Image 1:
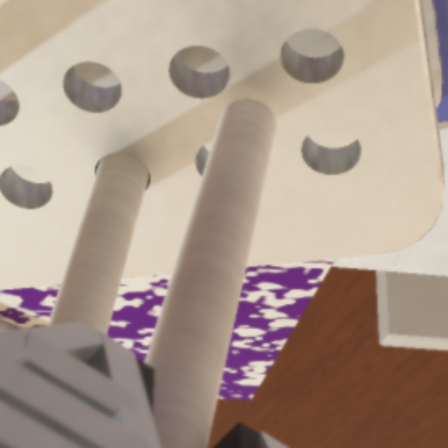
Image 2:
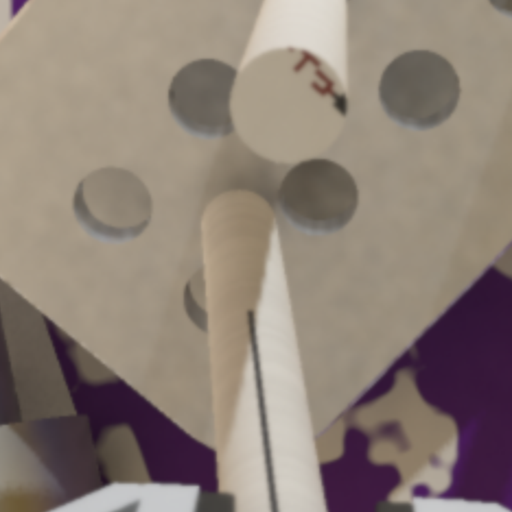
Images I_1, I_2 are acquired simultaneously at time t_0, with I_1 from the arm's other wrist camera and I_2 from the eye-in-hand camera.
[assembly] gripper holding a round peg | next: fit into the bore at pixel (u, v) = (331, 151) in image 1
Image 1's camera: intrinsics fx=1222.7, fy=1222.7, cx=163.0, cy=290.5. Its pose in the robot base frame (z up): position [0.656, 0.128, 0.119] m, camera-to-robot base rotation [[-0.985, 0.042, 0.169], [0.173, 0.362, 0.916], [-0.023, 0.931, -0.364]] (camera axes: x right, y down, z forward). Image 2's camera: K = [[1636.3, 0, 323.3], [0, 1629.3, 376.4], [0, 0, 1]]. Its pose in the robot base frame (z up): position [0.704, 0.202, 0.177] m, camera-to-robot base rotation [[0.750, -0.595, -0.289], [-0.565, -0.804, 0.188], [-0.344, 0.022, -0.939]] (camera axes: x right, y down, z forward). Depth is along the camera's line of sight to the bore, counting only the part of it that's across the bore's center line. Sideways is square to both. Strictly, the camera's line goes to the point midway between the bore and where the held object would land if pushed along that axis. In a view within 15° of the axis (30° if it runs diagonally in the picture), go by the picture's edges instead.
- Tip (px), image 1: (248, 124)
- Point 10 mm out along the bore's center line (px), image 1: (326, 207)
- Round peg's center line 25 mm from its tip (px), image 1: (215, 248)
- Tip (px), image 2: (238, 224)
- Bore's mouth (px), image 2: (112, 205)
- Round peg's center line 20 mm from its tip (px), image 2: (251, 331)
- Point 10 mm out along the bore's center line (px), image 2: (95, 237)
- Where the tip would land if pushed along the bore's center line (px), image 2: (242, 209)
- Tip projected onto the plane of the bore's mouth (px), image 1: (253, 97)
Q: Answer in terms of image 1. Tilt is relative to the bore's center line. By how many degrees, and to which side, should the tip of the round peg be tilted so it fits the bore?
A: 2° to the left
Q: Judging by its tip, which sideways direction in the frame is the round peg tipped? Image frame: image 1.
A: Right
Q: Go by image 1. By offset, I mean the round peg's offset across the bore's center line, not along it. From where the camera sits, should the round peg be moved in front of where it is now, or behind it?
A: behind
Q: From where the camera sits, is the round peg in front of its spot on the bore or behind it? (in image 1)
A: in front
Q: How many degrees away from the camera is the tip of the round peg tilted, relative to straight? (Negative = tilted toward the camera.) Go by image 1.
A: 9°
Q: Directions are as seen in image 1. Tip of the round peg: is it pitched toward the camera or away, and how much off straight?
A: Away, 9°
